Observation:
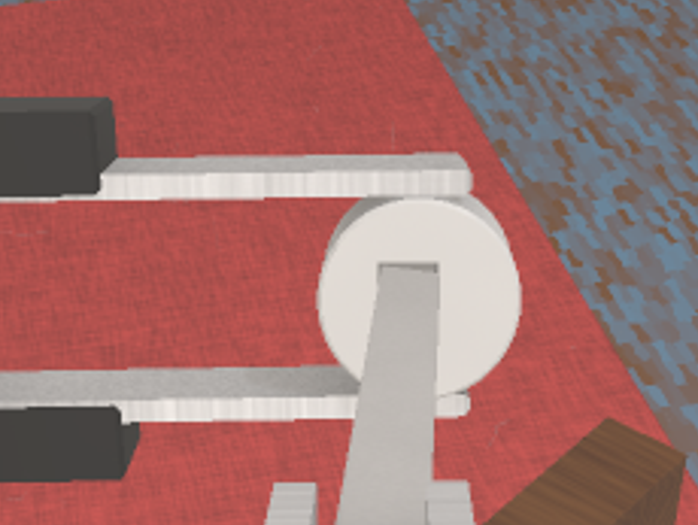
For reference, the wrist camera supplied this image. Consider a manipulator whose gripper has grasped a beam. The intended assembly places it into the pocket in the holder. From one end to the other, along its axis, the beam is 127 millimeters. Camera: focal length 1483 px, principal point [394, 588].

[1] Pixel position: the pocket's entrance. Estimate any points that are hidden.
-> [407, 293]
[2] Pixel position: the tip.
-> [407, 298]
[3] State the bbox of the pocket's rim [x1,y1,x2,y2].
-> [377, 262, 438, 323]
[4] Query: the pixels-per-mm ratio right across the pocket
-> 5.6
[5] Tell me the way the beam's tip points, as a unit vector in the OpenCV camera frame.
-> [0.04, -0.45, 0.89]
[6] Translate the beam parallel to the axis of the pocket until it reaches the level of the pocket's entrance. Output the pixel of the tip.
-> [407, 276]
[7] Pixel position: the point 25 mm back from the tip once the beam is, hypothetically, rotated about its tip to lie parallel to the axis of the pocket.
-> [407, 335]
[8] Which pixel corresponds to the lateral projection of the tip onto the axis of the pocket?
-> [407, 316]
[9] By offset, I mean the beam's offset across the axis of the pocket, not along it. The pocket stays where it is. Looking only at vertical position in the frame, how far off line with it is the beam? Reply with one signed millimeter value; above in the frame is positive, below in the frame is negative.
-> +3.1 mm
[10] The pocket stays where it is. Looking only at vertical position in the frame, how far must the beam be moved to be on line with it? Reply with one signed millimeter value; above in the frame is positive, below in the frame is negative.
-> -3.1 mm
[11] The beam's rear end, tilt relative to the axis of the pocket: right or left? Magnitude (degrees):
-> 2° left
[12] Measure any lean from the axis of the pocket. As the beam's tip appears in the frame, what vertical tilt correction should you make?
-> Tip tilted down
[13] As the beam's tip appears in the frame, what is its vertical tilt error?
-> Tip tilted up
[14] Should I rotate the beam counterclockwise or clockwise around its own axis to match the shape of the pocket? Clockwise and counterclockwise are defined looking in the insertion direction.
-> Counterclockwise
